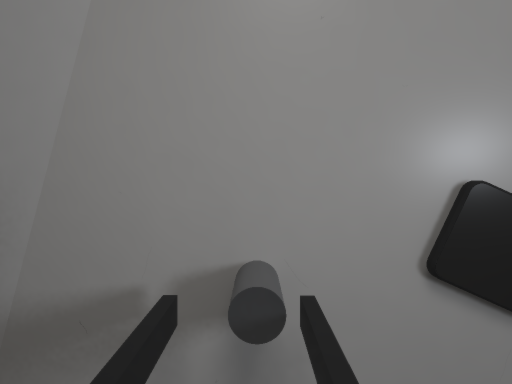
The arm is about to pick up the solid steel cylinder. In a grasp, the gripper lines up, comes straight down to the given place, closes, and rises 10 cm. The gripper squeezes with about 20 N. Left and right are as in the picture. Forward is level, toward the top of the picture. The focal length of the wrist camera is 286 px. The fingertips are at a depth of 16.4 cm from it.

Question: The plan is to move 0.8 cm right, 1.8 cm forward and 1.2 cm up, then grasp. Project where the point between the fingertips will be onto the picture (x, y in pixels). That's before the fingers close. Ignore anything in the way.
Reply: (252, 287)

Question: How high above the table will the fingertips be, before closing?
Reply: 4.3 cm

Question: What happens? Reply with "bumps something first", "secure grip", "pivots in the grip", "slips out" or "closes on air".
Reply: secure grip

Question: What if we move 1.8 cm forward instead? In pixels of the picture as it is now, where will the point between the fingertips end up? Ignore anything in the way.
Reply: (238, 278)

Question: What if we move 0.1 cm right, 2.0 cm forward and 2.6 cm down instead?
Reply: (242, 263)

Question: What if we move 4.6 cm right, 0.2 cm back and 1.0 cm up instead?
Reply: (322, 322)
